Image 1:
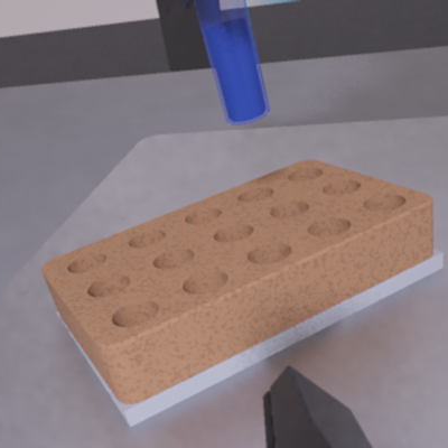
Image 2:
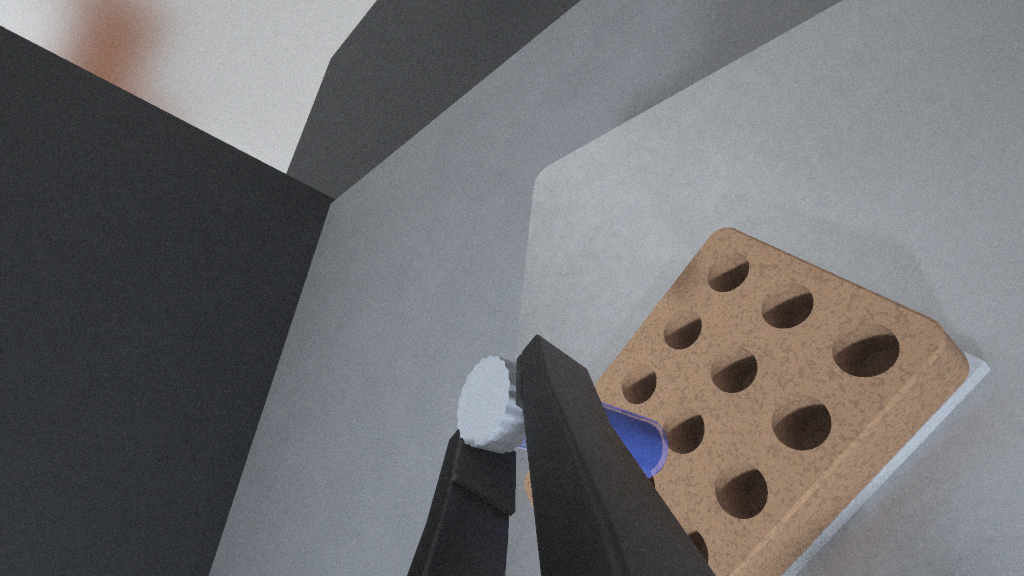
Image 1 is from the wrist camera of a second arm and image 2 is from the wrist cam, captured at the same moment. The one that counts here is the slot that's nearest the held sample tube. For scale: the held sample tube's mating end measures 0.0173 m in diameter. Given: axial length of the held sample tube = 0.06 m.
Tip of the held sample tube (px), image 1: (248, 117)
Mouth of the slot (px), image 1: (269, 253)
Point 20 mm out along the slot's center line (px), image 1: (261, 210)
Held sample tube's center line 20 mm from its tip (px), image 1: (235, 63)
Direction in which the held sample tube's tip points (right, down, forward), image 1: [0.26, 0.79, 0.56]
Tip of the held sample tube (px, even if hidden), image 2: (646, 448)
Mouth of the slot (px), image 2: (740, 489)
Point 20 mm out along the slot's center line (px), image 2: (710, 478)
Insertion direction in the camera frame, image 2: [0.74, 0.41, 0.53]
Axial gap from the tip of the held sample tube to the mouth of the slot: 57.9 mm
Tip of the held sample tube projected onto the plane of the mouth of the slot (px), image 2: (743, 486)
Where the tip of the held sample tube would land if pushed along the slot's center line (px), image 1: (272, 252)

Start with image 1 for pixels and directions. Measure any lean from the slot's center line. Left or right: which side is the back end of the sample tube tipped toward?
Left

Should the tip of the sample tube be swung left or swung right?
It should be swung left.

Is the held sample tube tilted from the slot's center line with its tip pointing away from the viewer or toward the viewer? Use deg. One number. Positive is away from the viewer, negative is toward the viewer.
1

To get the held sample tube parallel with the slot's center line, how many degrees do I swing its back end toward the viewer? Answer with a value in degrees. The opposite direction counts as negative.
-1
